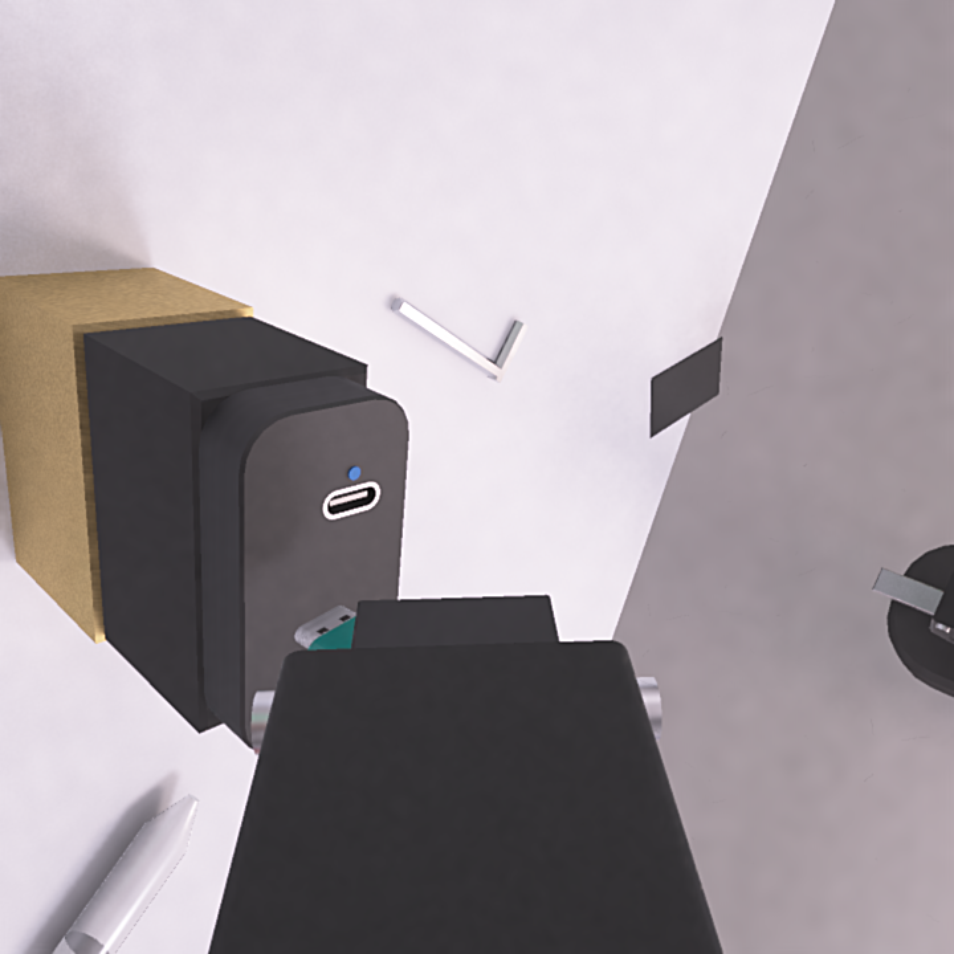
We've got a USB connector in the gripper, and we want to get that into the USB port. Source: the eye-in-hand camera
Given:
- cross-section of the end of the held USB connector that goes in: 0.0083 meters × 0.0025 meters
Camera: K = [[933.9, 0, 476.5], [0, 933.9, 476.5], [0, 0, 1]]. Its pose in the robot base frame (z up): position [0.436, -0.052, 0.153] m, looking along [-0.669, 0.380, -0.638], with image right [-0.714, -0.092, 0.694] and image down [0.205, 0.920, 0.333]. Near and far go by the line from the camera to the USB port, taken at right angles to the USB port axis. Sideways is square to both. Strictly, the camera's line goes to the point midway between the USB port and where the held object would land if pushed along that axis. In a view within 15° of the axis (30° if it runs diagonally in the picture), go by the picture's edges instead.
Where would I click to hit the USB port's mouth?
[352, 500]

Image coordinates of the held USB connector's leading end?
[319, 623]

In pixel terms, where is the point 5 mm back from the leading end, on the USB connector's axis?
[343, 637]

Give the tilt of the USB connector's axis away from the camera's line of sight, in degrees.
44°

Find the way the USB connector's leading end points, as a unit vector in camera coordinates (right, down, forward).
[-0.71, -0.25, 0.65]

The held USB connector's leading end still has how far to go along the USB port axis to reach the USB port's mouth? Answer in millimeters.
11.1 mm

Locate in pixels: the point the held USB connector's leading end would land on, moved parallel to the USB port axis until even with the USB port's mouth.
[273, 589]

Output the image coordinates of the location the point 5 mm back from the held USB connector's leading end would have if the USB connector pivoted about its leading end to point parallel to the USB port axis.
[342, 640]

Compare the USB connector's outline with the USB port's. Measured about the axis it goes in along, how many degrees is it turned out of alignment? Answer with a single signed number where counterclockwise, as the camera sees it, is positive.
+8 degrees

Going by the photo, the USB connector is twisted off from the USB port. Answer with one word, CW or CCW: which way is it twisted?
CCW

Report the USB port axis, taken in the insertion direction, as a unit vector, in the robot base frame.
[0.00, 0.00, -1.00]

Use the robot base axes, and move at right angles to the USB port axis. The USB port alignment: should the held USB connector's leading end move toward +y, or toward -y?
-y

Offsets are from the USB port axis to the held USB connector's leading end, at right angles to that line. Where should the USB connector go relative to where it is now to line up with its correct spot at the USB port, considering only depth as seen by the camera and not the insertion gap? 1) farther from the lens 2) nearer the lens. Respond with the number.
1

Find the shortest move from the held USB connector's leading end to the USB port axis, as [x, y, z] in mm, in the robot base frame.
[-13.2, -10.4, 0.0]

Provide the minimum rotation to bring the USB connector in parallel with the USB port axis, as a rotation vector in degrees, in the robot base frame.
[-5, 1, 0]
